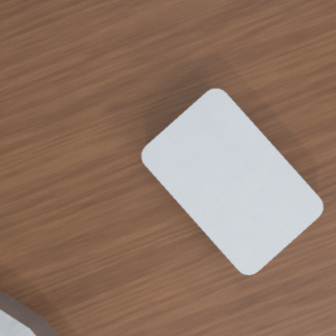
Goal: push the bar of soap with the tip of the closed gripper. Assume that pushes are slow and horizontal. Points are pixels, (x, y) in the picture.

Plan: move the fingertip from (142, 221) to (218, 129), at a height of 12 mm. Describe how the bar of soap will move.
It slides, and turns clockwise by about 50° (seen from above).
